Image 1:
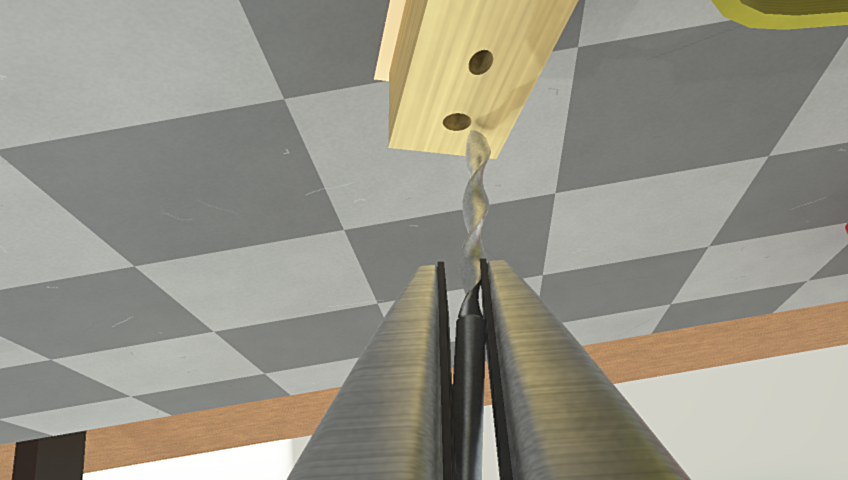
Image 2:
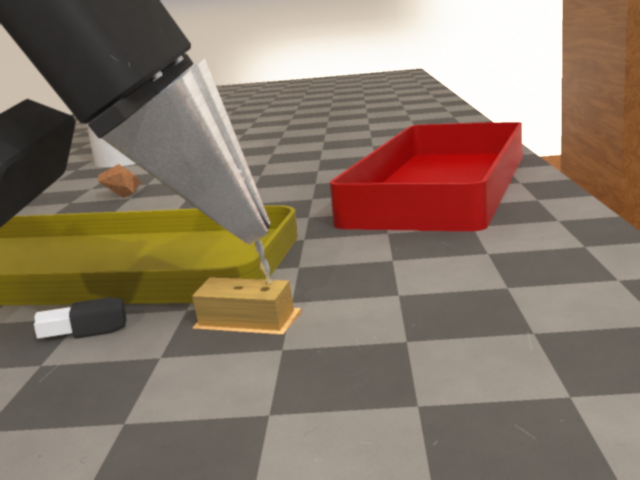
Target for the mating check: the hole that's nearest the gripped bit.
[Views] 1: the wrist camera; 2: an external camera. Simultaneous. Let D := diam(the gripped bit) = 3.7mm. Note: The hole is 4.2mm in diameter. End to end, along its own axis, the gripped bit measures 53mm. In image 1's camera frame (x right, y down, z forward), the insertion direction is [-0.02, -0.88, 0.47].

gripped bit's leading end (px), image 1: [478, 137]
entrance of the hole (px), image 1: [457, 122]
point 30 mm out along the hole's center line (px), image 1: [466, 318]
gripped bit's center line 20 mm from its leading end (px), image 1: [473, 256]
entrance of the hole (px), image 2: [264, 289]
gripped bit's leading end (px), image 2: [269, 282]
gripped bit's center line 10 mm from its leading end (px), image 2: [263, 262]
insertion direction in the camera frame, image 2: [0.13, 0.90, 0.41]
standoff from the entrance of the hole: 2 mm
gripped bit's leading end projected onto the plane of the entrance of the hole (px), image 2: [269, 285]
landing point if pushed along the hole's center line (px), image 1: [478, 128]

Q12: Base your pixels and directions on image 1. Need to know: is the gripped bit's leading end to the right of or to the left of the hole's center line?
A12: right

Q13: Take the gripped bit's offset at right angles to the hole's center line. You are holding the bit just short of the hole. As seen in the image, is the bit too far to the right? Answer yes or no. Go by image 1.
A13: Yes

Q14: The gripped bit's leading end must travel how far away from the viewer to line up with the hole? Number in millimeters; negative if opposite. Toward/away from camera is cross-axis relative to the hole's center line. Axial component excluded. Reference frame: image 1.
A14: -2

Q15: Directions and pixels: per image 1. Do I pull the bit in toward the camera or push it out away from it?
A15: Pull it in toward the camera, 2 mm.

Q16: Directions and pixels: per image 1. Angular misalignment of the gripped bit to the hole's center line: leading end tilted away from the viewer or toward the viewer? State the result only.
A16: away

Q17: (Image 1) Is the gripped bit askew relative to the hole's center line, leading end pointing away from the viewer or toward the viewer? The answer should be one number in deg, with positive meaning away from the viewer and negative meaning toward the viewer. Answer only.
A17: 4

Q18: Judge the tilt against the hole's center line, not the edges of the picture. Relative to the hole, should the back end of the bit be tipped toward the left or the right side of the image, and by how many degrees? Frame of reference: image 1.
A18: Toward the right side, 5 degrees

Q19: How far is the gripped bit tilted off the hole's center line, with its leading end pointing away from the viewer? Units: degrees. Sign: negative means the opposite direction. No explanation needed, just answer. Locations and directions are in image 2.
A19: 4
